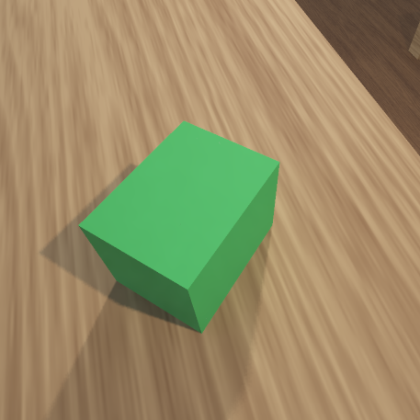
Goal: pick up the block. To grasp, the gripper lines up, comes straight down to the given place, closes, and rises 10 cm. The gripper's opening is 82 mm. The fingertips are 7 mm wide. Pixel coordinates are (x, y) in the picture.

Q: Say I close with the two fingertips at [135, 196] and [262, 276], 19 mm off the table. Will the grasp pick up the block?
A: Yes
